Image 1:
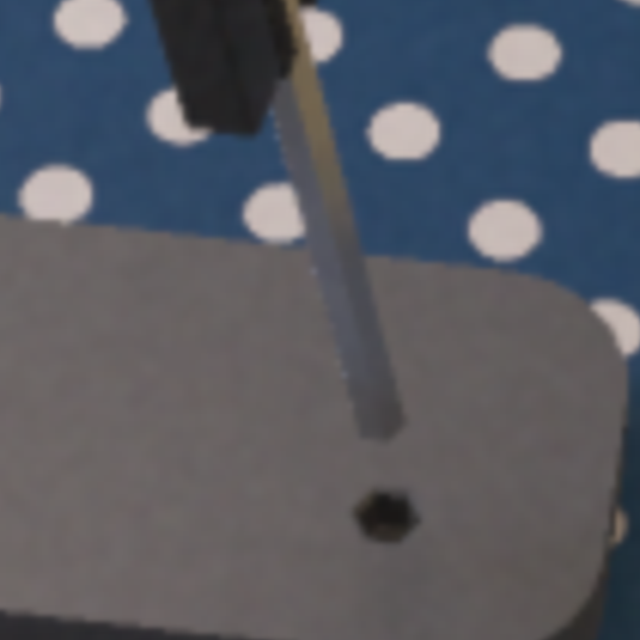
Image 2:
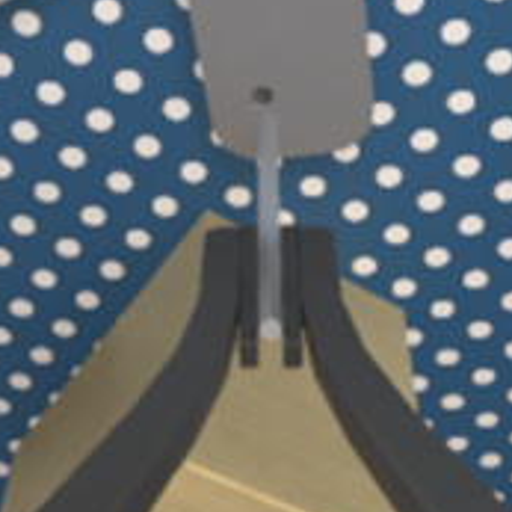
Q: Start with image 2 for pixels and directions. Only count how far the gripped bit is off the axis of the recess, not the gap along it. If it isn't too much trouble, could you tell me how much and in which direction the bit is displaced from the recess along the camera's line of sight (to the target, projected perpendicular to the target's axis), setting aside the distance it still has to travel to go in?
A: 0.7 mm toward the camera
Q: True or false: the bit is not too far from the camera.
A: True
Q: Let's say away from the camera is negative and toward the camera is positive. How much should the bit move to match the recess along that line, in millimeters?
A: -0.7 mm
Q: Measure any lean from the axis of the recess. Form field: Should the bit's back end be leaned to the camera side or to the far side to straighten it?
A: The back end should be leaned 8° to the far side.
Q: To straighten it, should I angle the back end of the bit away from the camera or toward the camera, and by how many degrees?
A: Away from the camera, 8 degrees
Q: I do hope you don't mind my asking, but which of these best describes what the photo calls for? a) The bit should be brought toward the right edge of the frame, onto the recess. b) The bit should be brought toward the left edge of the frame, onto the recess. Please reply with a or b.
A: b
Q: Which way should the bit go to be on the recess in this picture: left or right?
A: left
